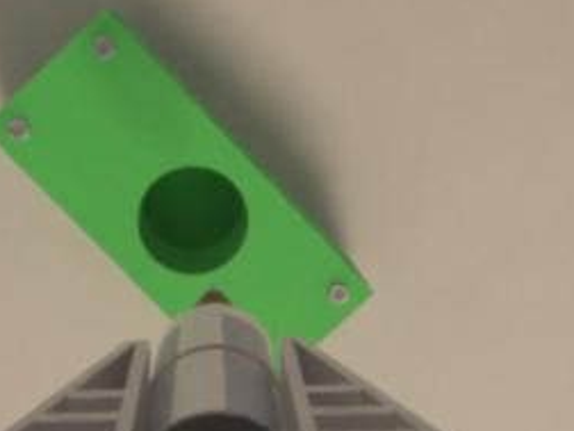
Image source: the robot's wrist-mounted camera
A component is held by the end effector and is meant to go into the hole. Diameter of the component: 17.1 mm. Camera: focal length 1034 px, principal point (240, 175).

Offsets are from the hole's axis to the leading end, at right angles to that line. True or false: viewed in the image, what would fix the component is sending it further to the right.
False
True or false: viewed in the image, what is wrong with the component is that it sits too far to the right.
True
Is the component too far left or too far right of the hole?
right
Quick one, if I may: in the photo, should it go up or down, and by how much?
Up, 7.4 mm
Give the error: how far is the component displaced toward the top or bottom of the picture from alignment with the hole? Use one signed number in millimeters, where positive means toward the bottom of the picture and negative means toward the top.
+7.4 mm
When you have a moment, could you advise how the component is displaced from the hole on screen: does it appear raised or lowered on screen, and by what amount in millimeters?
Lowered, 7.4 mm
